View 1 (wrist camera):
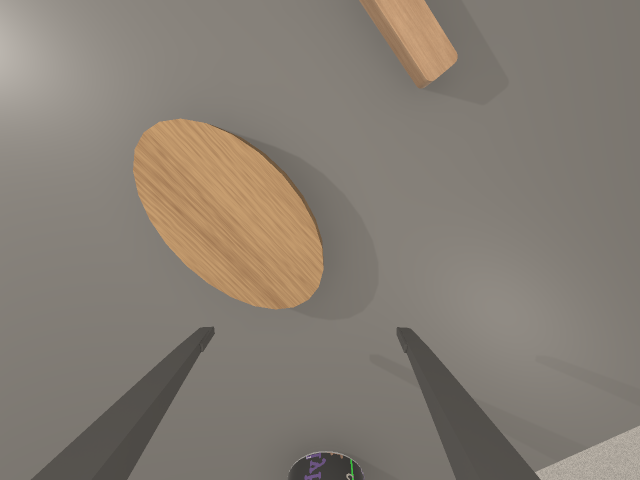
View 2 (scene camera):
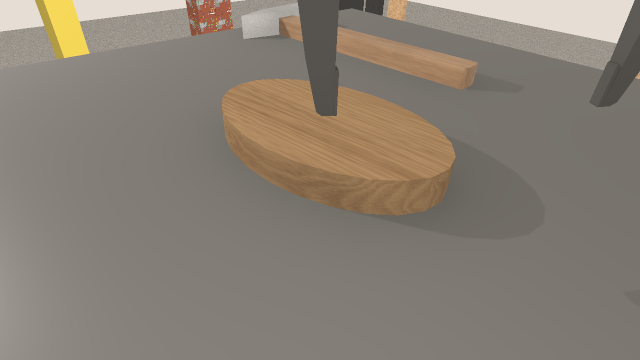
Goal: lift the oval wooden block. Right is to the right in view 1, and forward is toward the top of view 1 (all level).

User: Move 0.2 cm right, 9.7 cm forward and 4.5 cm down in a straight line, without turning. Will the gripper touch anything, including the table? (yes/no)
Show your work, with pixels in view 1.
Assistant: Path of the gripper's tip: (305, 330) to (310, 149)
Height above the table: 4.7 cm to 0.2 cm
After 7.0 cm, a finger hits the oval wooden block at (223, 204).
Answer: yes
